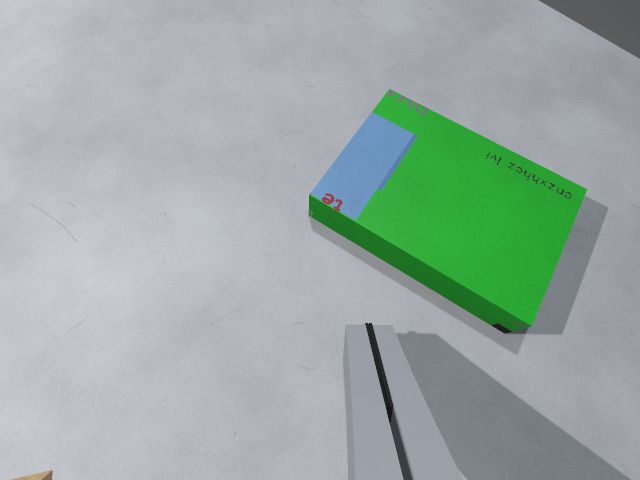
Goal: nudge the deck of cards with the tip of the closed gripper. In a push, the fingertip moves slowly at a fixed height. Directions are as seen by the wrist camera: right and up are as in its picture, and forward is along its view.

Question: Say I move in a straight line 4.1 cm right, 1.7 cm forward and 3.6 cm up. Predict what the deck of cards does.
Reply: It slides, and turns counterclockwise by about 25° (seen from above).
